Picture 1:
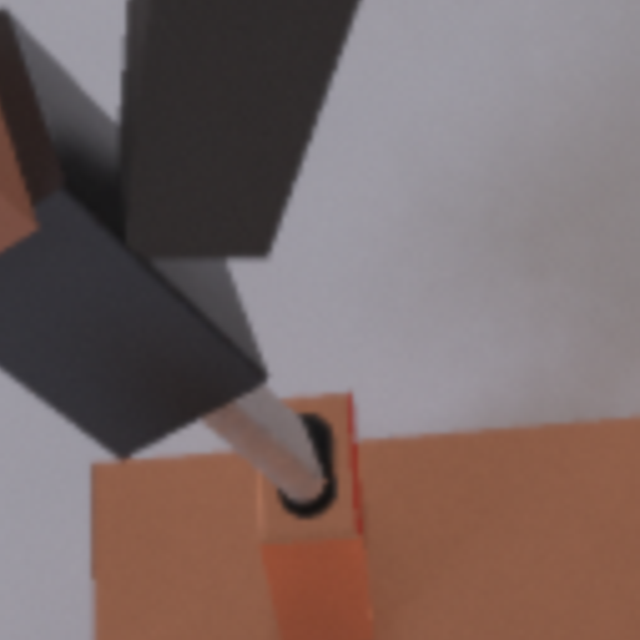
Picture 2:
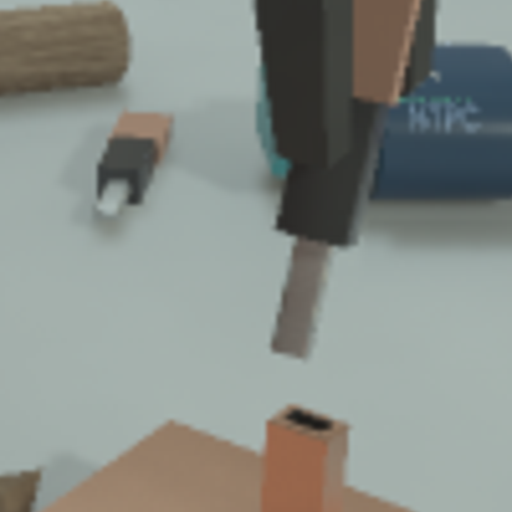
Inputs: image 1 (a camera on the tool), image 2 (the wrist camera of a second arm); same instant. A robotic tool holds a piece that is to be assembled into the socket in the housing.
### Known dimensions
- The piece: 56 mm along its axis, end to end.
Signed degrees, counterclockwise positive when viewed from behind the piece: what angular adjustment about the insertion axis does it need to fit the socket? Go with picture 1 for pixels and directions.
-16

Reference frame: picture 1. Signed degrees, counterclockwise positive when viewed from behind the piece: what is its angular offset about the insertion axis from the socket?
+16

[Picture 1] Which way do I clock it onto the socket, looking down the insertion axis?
Clockwise

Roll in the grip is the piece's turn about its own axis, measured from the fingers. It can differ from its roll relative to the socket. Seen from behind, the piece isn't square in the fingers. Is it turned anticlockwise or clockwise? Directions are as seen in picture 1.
anticlockwise

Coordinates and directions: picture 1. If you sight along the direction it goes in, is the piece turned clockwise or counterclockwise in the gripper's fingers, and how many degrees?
Counterclockwise, 16 degrees

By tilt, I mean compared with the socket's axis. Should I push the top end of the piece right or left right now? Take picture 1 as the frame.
Right

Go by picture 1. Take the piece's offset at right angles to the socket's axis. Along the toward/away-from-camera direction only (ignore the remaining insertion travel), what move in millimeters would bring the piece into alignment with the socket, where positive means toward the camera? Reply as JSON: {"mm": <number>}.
{"mm": -4}

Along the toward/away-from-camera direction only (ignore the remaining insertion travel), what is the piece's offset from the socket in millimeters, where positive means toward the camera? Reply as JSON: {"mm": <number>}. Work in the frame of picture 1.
{"mm": 4}

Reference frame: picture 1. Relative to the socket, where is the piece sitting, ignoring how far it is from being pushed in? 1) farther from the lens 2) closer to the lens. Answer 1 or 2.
2
